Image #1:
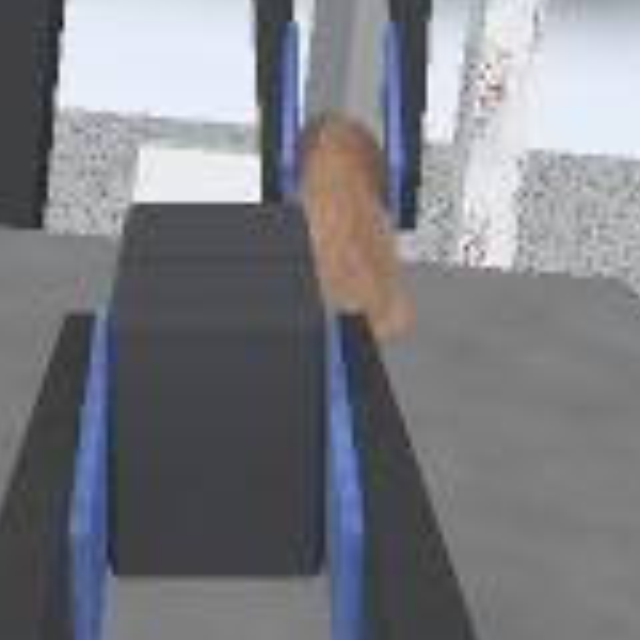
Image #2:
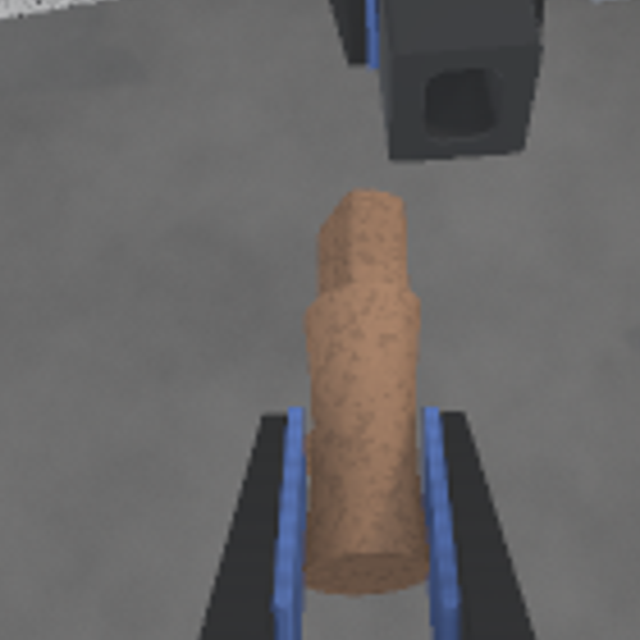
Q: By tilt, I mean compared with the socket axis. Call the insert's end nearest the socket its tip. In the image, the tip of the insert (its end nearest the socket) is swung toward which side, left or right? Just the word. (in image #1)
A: left
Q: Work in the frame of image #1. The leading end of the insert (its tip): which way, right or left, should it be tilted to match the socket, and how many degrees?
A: Right, 4.7°
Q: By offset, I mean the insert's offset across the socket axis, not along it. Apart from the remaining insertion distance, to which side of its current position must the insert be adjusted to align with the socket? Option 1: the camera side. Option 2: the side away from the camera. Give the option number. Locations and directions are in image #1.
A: 1
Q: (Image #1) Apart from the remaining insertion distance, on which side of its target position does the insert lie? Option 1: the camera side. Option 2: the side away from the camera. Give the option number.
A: 2
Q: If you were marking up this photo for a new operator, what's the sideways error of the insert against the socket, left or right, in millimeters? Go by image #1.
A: Right, 12 mm
